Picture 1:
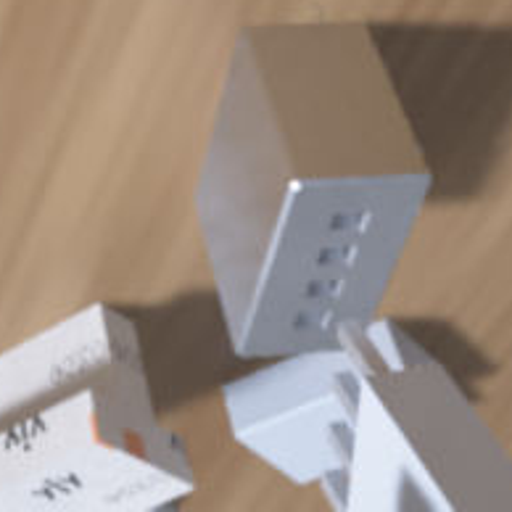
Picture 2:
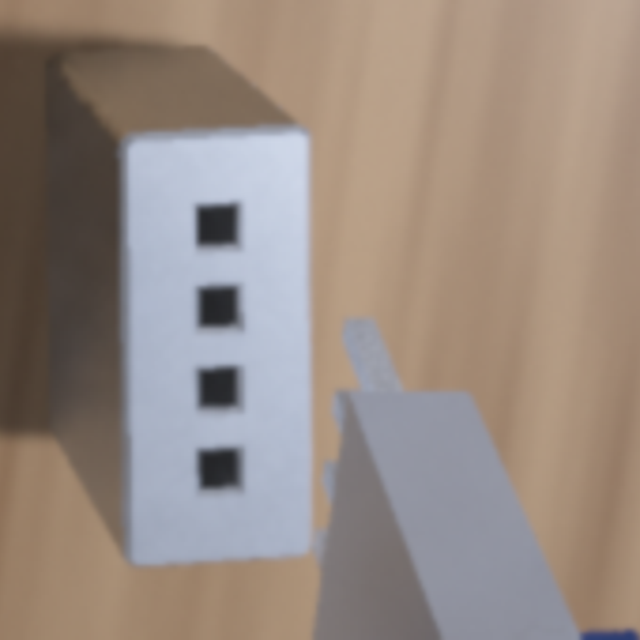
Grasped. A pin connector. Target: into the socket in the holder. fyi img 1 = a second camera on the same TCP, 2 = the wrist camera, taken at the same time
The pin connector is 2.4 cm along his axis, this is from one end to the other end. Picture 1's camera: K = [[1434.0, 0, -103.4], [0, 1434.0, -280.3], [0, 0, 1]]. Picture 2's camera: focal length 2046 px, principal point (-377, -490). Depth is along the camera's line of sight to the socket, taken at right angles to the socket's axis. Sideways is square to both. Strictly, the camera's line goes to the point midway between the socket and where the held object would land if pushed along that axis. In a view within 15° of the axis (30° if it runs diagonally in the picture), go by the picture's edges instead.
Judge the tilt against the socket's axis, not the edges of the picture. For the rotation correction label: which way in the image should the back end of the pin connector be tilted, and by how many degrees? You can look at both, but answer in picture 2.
Right, 17°
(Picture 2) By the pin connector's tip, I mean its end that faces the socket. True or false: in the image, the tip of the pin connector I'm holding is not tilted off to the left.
True
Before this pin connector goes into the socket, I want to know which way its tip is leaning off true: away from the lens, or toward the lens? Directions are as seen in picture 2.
Toward the lens
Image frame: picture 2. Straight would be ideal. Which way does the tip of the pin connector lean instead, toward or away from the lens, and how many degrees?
Toward the lens, 10°
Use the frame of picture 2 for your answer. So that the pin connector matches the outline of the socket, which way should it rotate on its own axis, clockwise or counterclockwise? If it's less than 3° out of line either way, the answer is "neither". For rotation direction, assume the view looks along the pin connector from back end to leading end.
neither
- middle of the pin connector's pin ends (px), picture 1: (338, 404)
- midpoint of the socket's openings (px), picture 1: (329, 274)
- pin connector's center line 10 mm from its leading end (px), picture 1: (404, 508)
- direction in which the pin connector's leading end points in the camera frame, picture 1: [-0.20, -0.32, 0.92]
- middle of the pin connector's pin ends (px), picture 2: (342, 436)
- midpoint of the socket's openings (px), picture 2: (219, 350)
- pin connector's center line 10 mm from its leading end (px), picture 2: (398, 588)
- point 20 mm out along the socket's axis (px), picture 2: (362, 527)
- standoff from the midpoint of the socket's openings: 11.1 mm
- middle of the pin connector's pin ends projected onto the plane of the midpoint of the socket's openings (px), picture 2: (264, 345)
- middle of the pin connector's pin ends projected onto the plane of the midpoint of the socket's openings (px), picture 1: (297, 277)
